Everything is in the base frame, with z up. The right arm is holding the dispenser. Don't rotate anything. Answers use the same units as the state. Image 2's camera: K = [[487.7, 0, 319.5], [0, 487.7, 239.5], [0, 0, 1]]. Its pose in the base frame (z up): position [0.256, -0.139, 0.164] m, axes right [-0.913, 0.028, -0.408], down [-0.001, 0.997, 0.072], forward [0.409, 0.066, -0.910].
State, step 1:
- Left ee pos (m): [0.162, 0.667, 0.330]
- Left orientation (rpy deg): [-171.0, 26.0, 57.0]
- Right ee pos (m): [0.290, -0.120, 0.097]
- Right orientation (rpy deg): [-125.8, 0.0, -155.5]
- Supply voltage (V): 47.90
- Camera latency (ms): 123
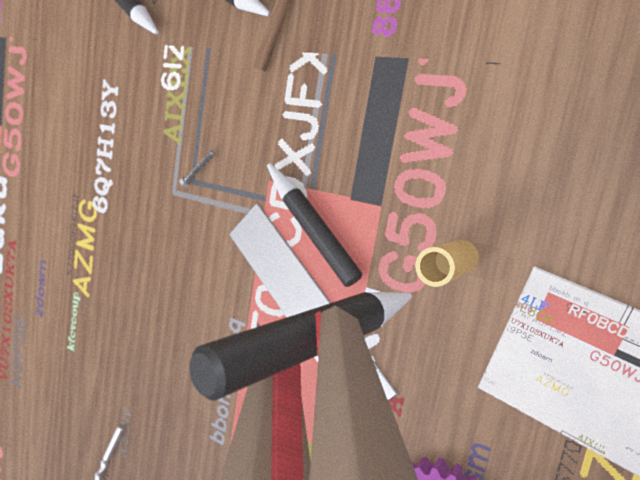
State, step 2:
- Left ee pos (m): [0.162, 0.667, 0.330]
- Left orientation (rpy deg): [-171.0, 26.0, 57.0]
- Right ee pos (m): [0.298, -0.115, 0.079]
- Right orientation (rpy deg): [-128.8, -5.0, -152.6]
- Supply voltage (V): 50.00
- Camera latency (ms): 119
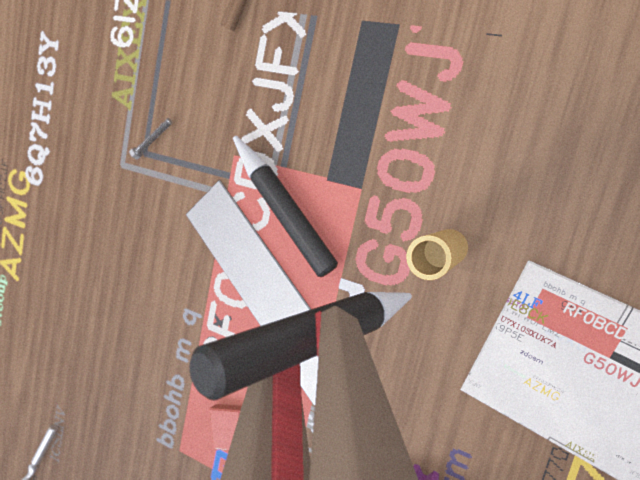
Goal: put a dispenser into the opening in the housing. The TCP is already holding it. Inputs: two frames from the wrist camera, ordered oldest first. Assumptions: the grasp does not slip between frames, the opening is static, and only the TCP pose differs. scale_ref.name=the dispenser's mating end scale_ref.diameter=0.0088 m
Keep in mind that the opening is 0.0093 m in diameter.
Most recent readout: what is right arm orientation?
[-128.8, -5.0, -152.6]

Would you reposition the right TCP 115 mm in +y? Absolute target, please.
[0.298, 0.000, 0.079]
